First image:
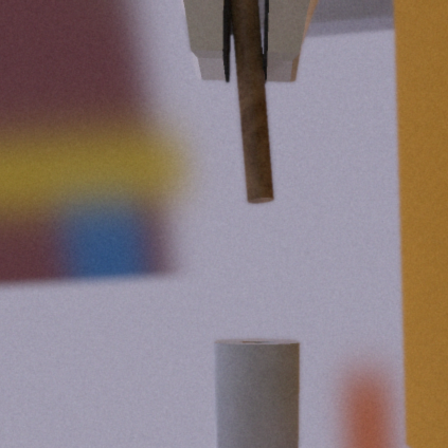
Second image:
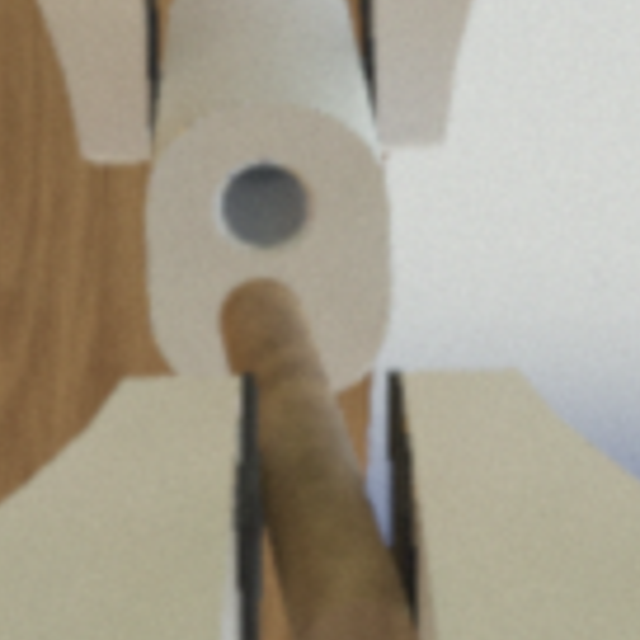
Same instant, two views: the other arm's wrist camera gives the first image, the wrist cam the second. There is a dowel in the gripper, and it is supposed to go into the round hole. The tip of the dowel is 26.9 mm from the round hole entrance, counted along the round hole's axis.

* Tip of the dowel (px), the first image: [260, 200]
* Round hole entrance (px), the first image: [257, 342]
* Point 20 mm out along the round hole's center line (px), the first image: [257, 238]
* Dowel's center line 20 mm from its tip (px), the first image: [251, 88]
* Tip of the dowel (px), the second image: [261, 319]
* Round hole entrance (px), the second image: [264, 208]
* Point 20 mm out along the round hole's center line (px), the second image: [269, 303]
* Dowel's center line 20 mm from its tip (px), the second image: [300, 453]
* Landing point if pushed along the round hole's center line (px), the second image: [256, 188]
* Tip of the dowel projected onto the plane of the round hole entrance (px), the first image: [260, 342]
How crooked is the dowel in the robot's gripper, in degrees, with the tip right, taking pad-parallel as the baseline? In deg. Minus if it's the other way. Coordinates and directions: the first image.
6
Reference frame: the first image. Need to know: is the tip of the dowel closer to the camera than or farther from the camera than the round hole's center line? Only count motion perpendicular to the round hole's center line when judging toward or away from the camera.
Closer
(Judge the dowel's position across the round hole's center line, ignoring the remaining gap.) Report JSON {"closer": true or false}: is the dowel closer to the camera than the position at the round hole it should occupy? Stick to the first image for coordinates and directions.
{"closer": true}
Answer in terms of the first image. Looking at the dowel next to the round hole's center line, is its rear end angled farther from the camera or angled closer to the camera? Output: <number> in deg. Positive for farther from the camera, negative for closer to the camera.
0
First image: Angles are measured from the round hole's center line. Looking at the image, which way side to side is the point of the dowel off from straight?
Right
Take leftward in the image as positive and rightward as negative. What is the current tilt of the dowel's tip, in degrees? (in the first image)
-5°
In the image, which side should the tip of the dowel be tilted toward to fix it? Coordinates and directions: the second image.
Right
